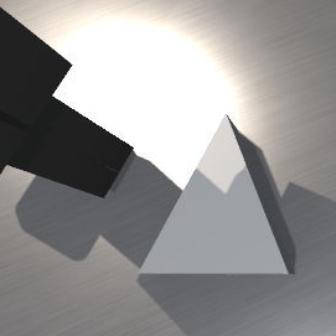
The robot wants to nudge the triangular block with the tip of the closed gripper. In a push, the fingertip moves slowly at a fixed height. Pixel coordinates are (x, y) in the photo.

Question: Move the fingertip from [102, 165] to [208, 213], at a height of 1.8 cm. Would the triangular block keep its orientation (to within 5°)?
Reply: Yes

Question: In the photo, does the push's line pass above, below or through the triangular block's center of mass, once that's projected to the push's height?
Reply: Through it

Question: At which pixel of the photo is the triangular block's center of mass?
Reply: [225, 220]

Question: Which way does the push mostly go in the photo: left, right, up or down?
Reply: right
